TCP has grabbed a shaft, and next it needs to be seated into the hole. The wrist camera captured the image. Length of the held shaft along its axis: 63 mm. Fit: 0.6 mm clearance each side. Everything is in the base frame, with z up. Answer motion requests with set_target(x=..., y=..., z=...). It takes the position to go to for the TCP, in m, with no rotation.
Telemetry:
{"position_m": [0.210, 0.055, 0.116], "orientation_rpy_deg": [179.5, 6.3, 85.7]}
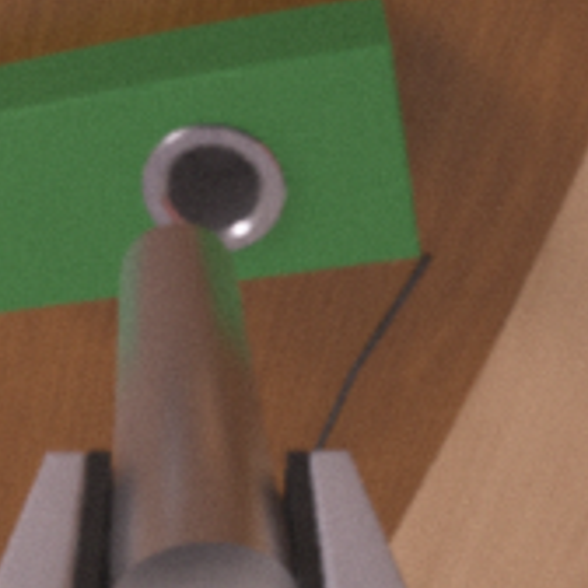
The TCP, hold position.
set_target(x=0.210, y=0.055, z=0.116)
